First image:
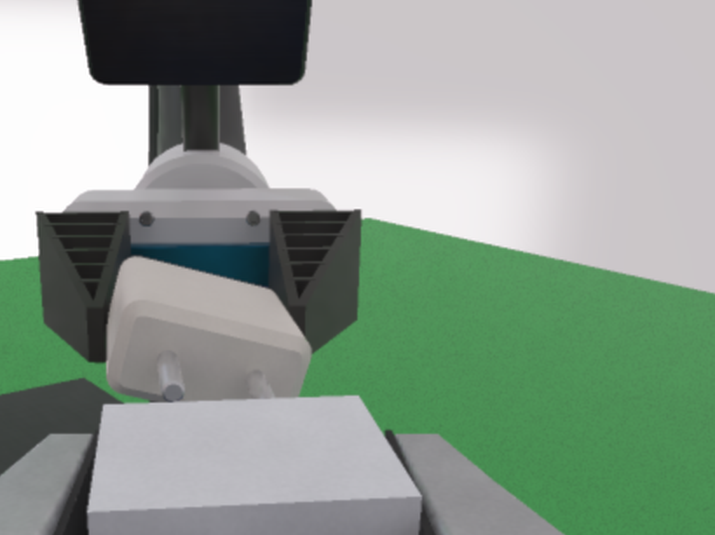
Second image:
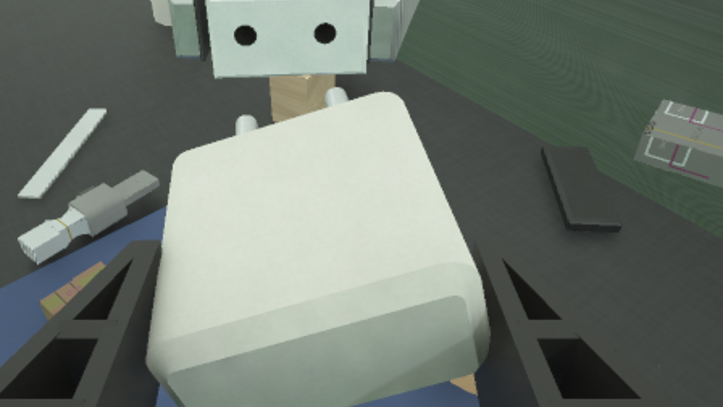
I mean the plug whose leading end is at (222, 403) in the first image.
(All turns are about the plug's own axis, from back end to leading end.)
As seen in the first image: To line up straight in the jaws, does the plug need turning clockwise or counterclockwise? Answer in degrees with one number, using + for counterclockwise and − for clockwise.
16

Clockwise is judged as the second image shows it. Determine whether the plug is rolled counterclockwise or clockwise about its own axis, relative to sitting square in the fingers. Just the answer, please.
Counterclockwise

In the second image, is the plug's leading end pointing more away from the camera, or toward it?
Away

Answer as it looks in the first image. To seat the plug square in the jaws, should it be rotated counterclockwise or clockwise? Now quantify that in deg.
16° counterclockwise

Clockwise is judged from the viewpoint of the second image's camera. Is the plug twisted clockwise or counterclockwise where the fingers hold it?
Counterclockwise
